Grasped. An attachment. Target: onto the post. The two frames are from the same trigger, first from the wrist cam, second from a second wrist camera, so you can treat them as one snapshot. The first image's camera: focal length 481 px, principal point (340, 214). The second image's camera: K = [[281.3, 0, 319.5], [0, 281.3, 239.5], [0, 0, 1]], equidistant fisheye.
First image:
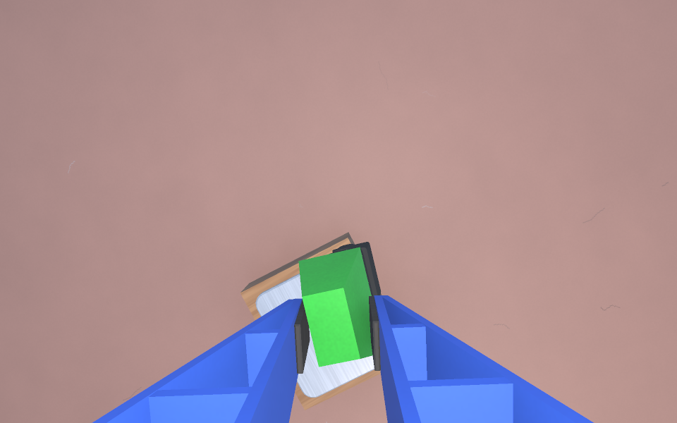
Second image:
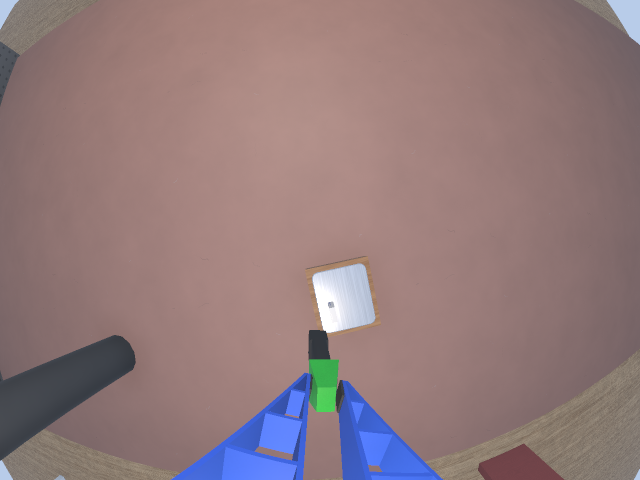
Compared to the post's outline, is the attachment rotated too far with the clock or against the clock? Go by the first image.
with
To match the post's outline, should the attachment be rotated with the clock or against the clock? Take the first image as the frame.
against
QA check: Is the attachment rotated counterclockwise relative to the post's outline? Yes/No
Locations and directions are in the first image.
No
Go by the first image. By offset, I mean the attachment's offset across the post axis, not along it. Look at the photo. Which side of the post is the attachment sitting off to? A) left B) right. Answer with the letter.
B
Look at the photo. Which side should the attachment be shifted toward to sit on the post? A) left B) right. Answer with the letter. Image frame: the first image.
A
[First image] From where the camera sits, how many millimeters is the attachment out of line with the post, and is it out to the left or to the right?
5.8 mm, to the right
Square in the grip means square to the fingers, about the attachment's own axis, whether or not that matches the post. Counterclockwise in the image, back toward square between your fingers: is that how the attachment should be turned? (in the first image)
No
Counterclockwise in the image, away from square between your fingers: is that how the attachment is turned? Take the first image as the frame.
Yes
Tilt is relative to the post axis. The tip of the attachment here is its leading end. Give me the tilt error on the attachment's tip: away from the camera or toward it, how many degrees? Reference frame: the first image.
Away from the camera, 3°
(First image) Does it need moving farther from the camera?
Yes.
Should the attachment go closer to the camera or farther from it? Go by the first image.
Farther
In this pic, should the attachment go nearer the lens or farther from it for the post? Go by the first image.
Farther
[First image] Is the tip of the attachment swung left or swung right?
It's swung right.
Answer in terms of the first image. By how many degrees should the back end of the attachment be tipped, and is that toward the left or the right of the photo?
5°, toward the right.
